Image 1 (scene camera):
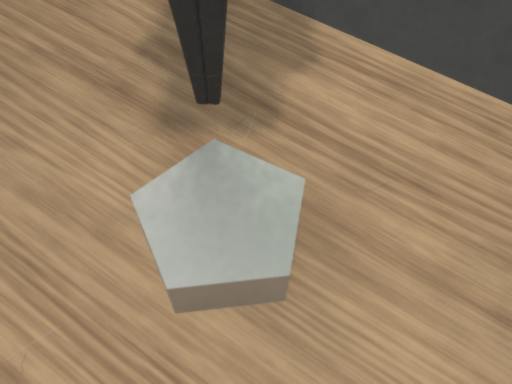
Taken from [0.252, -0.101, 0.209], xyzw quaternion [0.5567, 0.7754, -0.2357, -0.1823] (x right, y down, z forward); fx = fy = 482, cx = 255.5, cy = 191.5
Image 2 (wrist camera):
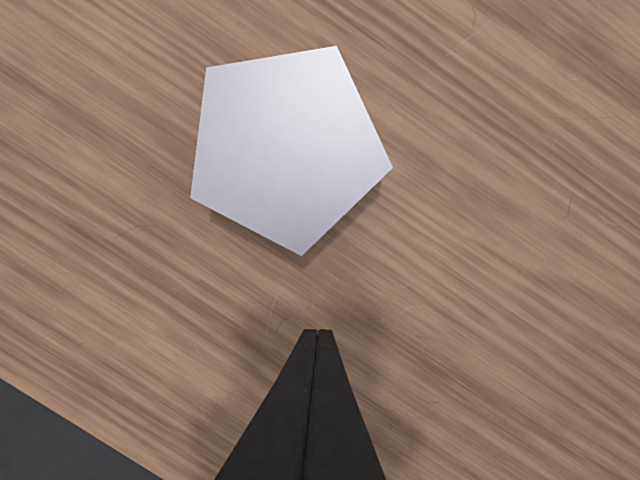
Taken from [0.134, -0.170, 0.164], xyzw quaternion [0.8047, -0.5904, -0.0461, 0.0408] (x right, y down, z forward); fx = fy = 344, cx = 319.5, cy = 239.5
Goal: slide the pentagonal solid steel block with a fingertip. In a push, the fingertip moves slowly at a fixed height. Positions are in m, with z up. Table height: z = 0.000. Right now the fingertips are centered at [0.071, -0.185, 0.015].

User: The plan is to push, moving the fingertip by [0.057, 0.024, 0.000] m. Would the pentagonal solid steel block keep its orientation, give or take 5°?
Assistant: Yes

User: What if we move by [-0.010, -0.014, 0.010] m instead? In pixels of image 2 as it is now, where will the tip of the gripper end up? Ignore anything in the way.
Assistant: [341, 380]

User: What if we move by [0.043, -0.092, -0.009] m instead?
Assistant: [534, 307]
